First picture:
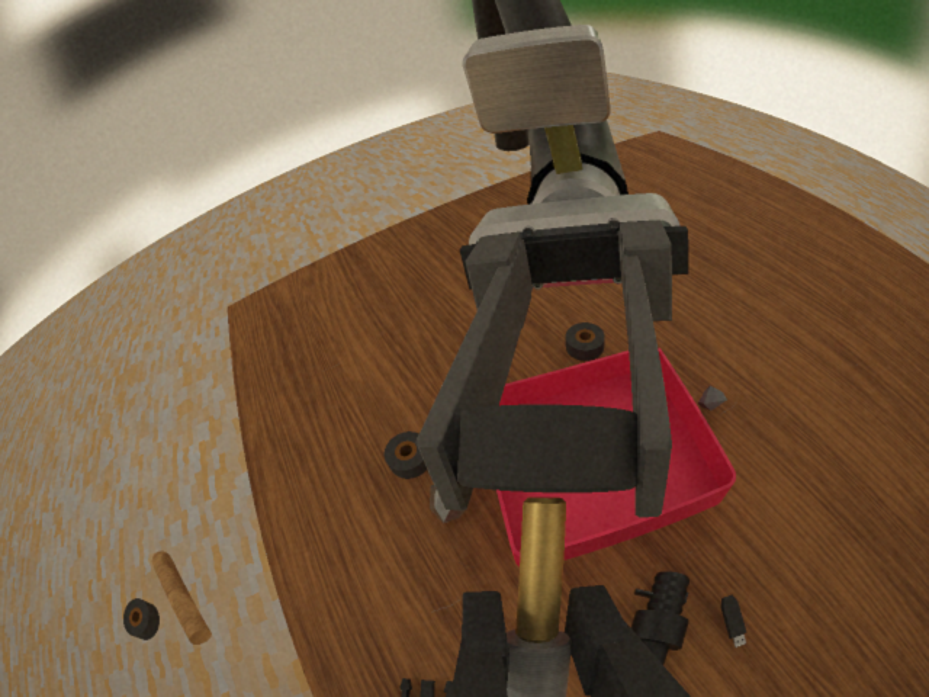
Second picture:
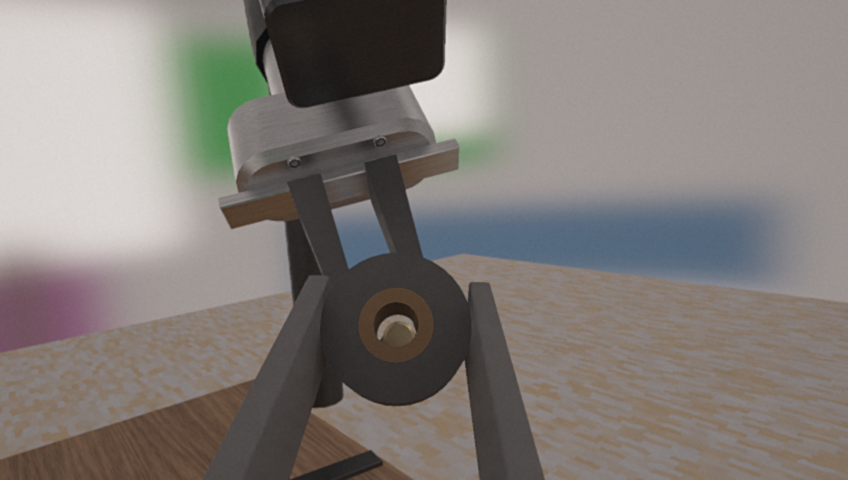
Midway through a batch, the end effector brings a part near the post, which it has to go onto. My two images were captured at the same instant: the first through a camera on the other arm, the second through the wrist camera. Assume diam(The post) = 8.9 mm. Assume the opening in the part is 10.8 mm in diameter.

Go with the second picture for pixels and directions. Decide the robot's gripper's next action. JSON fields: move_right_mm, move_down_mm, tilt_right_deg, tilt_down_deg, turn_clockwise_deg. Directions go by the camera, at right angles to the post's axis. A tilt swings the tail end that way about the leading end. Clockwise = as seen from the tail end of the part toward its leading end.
{"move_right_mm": 0.3, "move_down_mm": 0.2, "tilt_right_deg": 1, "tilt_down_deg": 2, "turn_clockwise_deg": 0}
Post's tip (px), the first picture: (544, 497)
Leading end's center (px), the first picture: (546, 487)
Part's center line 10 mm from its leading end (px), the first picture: (548, 439)
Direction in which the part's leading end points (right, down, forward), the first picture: [-0.05, 0.96, -0.26]
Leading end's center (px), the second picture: (397, 335)
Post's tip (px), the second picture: (398, 336)
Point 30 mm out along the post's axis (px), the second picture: (397, 316)
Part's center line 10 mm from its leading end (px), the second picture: (396, 327)
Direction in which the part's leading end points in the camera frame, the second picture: [-0.02, 0.35, 0.94]
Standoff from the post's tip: 2.1 mm
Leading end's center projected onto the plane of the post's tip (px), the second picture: (397, 336)
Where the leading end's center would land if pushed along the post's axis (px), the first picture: (546, 497)
